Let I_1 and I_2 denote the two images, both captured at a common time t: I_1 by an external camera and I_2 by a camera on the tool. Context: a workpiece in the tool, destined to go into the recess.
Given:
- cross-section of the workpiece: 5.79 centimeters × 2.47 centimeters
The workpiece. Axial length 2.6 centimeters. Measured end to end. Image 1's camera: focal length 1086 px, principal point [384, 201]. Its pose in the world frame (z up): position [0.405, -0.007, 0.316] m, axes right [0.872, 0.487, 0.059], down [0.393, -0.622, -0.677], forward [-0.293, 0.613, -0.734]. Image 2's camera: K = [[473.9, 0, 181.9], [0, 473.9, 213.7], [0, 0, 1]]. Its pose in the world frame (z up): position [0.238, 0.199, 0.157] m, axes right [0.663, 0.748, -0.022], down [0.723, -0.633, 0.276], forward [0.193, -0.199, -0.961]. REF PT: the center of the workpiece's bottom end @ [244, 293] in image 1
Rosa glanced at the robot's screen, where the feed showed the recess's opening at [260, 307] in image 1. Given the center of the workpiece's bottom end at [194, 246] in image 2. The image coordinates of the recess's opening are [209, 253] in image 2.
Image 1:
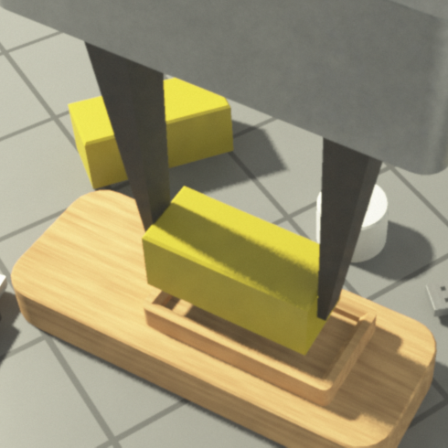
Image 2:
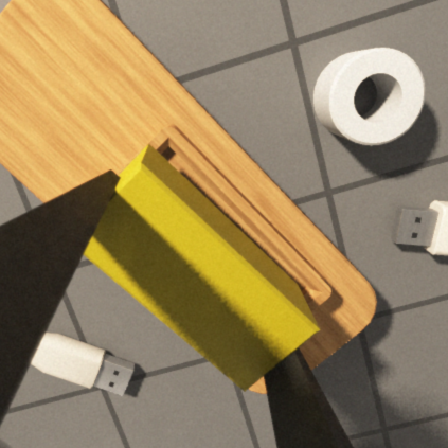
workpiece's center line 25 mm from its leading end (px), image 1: [243, 245]
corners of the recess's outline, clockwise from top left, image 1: [204, 246], [360, 314], [321, 375], [159, 301]
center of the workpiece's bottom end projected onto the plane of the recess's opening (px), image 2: [194, 240]

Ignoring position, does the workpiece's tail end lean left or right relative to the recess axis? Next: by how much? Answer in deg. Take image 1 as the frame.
right, 1°
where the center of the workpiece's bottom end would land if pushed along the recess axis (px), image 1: [244, 301]
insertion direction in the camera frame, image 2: [0.02, -0.28, 0.96]
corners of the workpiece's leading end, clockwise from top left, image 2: [149, 147], [292, 283], [234, 332], [92, 207]

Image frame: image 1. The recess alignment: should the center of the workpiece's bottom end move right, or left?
right

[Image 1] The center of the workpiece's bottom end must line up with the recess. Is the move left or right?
right
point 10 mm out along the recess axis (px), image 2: [210, 266]

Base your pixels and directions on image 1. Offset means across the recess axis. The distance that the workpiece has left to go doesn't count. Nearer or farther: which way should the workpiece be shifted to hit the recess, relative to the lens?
Nearer

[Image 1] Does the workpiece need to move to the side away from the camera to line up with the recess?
No
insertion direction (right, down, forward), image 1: [-0.06, 0.68, 0.73]
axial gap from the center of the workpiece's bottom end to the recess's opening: 5 mm

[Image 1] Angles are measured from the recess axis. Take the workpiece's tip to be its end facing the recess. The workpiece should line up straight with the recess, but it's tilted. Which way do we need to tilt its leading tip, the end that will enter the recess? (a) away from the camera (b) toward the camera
b

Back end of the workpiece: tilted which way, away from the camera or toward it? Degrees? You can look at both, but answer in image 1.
Toward the camera, 2°
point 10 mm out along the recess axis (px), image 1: [259, 289]
